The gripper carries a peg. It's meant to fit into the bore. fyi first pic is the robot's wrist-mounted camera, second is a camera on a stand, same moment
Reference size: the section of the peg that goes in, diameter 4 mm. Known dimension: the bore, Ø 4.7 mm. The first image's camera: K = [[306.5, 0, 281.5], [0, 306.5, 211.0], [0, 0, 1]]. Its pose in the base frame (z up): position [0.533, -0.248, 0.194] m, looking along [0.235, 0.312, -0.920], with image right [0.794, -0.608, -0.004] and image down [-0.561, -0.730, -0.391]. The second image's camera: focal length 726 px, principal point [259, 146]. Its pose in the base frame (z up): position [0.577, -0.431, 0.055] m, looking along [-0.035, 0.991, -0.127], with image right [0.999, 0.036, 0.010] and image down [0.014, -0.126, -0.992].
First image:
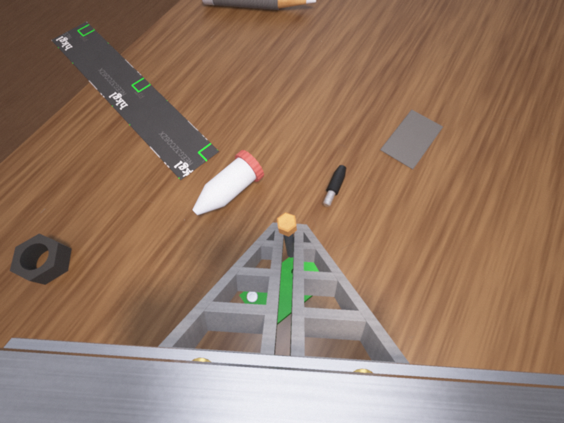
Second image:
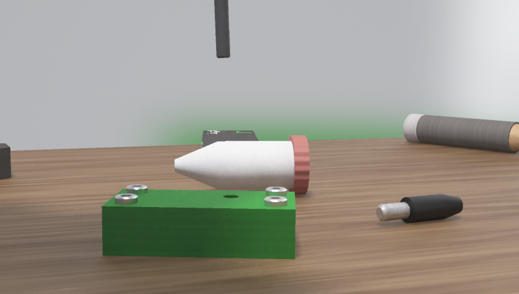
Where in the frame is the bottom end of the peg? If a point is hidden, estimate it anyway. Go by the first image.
[291, 253]
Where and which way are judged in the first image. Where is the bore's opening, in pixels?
[295, 271]
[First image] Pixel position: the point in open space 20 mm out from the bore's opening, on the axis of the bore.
[296, 263]
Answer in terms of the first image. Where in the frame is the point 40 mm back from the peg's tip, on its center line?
[286, 223]
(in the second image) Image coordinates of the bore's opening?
[230, 196]
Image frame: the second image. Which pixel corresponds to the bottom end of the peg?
[223, 57]
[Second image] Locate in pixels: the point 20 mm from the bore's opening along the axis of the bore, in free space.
[231, 128]
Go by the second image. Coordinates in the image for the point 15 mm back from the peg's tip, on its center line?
[221, 5]
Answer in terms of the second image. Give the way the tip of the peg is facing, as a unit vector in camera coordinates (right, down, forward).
[0.04, 1.00, 0.08]
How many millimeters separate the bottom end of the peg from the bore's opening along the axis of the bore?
40 mm
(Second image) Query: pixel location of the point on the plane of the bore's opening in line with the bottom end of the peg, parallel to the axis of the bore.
[223, 195]
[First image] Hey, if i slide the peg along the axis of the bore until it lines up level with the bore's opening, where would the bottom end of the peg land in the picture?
[289, 271]
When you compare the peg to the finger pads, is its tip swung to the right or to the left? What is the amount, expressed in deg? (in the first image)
right, 4°
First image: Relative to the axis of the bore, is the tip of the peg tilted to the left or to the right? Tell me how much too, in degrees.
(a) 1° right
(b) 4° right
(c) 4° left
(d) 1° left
b
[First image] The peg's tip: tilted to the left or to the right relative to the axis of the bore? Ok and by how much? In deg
right, 4°
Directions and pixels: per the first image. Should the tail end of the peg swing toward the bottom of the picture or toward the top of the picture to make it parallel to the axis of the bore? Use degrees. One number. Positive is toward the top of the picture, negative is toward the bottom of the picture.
0
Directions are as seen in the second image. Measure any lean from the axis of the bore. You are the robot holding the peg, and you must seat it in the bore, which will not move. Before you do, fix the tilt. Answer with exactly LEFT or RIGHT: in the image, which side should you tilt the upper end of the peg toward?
RIGHT
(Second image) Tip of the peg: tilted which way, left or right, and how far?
3° to the right
